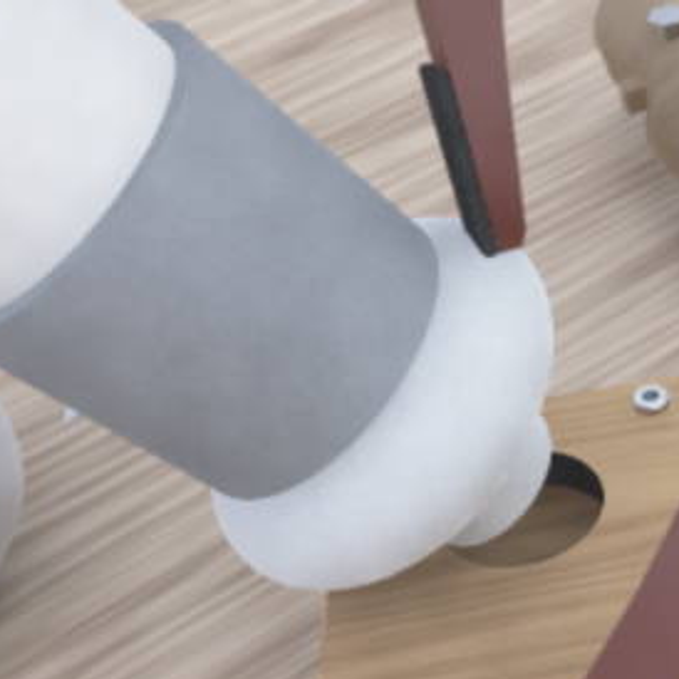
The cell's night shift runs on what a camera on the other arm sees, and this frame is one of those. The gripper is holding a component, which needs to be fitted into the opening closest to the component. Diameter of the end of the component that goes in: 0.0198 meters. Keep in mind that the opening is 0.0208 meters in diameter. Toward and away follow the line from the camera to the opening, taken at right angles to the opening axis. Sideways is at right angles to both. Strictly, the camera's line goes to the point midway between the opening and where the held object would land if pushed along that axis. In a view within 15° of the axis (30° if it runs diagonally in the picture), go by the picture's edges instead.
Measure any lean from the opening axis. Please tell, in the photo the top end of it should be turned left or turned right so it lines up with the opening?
right
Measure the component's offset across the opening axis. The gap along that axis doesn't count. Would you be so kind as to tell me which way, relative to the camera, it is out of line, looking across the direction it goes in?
Away from the camera
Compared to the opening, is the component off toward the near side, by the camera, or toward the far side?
Toward the far side, 1 mm.
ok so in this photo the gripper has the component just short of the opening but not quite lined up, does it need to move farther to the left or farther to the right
farther to the right
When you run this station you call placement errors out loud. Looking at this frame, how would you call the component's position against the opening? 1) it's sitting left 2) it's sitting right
1
